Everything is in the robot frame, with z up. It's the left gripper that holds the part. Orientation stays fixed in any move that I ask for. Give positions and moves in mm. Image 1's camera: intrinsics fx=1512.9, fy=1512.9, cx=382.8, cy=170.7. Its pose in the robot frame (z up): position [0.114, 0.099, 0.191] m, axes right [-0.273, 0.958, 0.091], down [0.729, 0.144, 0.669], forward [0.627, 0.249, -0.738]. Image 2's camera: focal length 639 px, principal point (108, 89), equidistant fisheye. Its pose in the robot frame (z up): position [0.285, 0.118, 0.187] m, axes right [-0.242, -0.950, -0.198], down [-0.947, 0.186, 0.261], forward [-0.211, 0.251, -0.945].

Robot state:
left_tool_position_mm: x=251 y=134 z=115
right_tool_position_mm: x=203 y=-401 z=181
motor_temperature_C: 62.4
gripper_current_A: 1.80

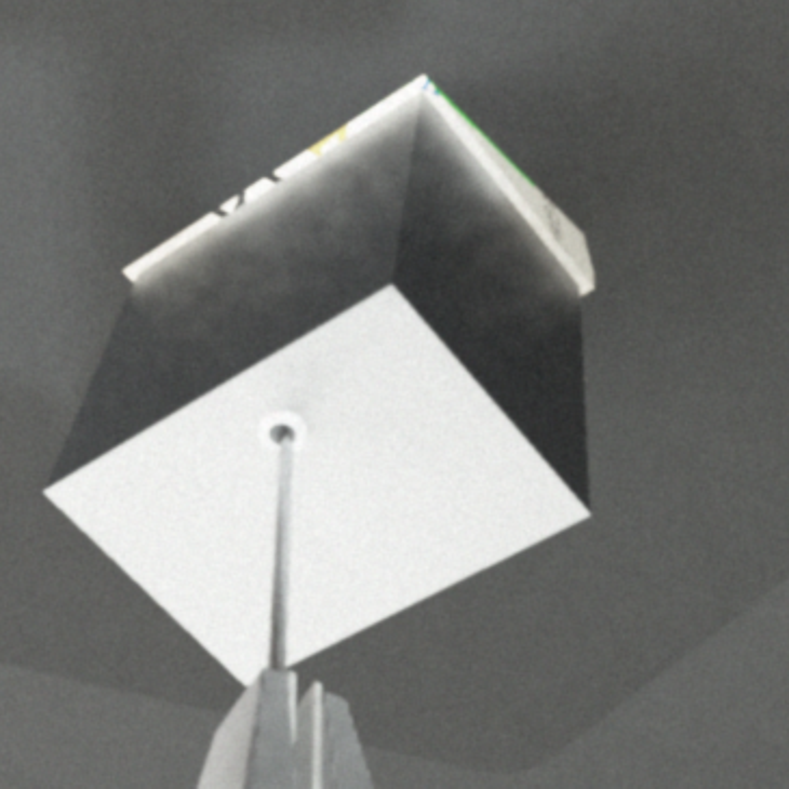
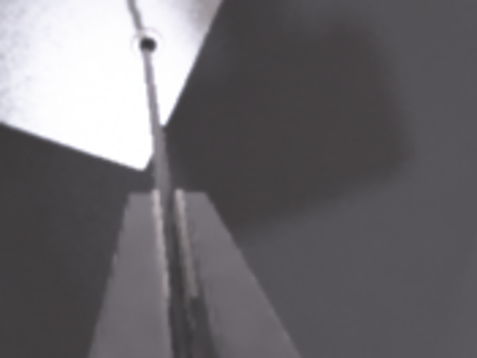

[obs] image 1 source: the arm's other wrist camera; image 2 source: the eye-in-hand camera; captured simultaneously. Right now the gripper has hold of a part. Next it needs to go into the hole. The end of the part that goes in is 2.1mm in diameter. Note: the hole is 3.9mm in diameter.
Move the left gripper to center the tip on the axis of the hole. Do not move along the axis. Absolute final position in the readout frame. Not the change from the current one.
x=251 y=134 z=115
